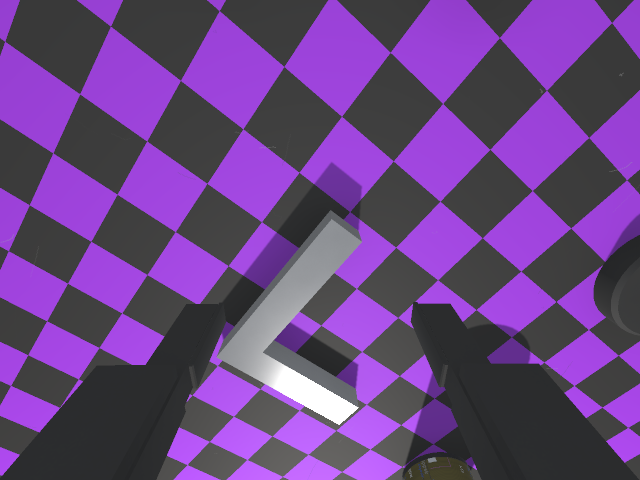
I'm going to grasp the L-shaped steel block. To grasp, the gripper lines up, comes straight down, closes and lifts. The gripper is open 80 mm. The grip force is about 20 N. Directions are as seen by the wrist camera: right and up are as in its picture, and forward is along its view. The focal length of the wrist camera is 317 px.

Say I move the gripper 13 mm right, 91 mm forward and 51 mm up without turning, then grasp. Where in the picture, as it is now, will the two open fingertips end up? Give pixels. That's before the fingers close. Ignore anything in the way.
(281, 212) and (392, 212)

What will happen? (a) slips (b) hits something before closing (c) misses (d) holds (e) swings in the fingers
a
